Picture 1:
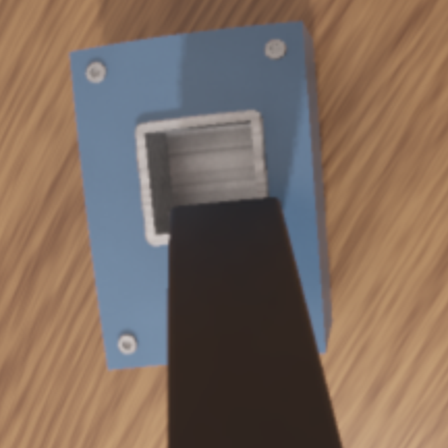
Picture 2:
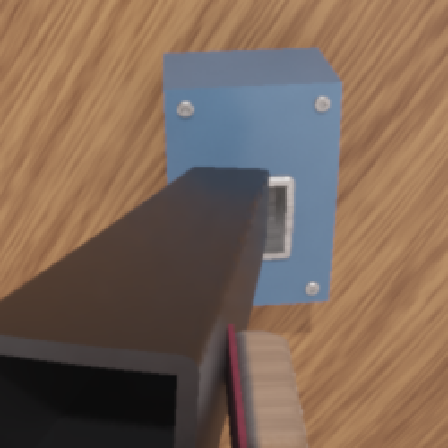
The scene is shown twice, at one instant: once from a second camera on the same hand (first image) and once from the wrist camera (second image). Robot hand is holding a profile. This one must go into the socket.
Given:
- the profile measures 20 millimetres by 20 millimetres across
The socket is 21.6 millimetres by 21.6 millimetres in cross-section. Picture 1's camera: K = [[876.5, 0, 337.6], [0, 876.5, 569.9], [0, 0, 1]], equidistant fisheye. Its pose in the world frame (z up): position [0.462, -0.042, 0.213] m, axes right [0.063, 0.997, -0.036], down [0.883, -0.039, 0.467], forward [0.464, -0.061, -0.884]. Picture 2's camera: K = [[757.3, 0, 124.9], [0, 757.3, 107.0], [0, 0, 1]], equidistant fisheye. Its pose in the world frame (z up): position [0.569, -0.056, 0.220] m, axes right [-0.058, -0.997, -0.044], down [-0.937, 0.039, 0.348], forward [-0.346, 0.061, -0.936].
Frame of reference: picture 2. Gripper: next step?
Tilt the profile's rear end 6° to the right and 21° further from the camera, pivoting on its tip. Roll it 2° anticlockwise, as seen from its rear end. Move the profile 4.4 mm to the right and 14.5 mm further from the camera. Then guide it straight in.
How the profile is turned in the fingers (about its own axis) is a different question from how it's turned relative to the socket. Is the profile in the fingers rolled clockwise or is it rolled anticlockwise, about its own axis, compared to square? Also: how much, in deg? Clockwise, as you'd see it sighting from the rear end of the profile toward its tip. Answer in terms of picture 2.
clockwise, 2°
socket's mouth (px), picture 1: (201, 178)
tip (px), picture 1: (228, 250)
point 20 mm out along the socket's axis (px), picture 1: (180, 183)
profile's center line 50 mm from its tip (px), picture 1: (246, 407)
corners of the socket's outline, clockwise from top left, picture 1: (144, 132), (251, 120), (259, 225), (154, 235)
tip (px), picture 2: (228, 207)
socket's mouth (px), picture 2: (247, 221)
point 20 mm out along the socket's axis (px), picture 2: (255, 259)
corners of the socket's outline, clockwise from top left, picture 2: (208, 188), (287, 185), (284, 252), (209, 256)
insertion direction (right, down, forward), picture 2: [0.04, -0.35, 0.94]
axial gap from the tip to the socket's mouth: 16.3 mm
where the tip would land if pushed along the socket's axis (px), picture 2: (223, 179)
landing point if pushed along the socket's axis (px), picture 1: (241, 240)
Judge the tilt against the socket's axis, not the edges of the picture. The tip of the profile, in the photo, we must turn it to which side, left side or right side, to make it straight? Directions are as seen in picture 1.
right
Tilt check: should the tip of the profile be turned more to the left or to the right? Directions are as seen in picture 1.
right
